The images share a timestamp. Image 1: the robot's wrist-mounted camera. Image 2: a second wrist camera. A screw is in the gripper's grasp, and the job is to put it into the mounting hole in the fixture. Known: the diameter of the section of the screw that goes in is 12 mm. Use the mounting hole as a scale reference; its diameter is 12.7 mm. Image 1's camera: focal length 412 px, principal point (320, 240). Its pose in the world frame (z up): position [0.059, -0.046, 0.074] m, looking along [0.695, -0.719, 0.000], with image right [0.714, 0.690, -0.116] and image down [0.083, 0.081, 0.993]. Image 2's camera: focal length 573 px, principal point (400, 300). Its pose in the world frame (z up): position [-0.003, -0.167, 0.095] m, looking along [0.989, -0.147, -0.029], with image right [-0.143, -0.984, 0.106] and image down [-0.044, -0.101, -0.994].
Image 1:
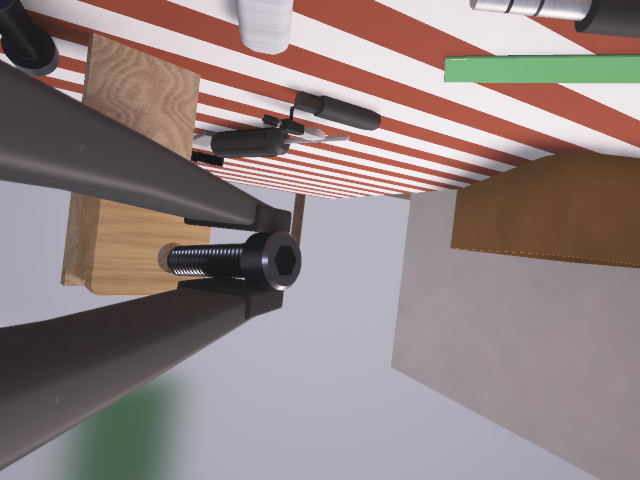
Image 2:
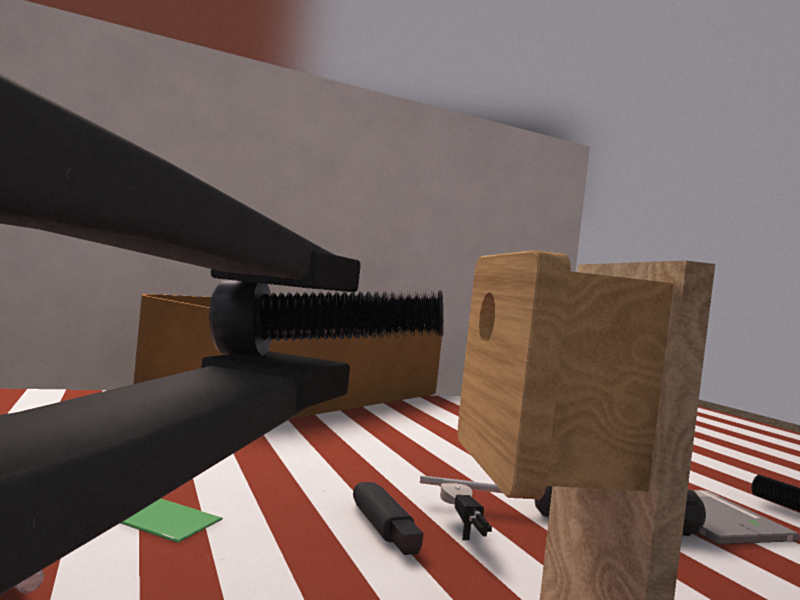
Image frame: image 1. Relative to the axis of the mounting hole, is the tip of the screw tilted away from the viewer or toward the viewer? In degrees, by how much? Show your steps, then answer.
Tip at (179, 260)
50 mm back along its center line: (276, 260)
If it were straight, that would be at (253, 280)
The difference has a component of 19.1 px away from the viewer
At about 2.59 px/mm, that's 19.1 / 2.59 = 7.4 mm
Its tail end leans asin(7.4 / 50) = 9° that way, so its tip points toward the viewer
Final answer: 9° toward

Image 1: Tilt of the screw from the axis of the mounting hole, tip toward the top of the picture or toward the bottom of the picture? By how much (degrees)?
9° down

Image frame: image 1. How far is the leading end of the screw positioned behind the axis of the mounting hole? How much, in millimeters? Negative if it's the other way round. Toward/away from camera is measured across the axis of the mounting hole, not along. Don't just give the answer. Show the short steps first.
Image 1: tip at (179, 260), mounting hole at (172, 257)
Image 2: tip at (442, 313), mounting hole at (486, 317)
Let g be the gap along the axis, d the offset away from image 1's camera, and s the offset downward in image 1
s ≈ 0.5 mm
In image 1 it looks 2.7 mm out along the axis: 0.42 g + 0.91 d = 2.7
In image 2 it looks 10.5 mm out along the axis: 0.96 g + 0.29 d - 0.07 s = 10.5
Solving: g = 11.7 mm, d = -2.4 mm
Final answer: -2.4
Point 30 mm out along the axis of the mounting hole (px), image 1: (208, 267)
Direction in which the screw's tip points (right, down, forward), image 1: [-0.81, 0.03, 0.58]
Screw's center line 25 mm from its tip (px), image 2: (339, 315)
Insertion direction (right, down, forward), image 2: [0.98, 0.10, 0.15]
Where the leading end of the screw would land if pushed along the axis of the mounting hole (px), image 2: (489, 318)
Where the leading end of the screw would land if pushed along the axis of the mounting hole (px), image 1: (166, 257)

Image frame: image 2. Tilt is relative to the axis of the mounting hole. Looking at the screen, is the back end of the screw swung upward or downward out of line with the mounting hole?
downward

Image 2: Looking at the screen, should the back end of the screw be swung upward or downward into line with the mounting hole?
upward
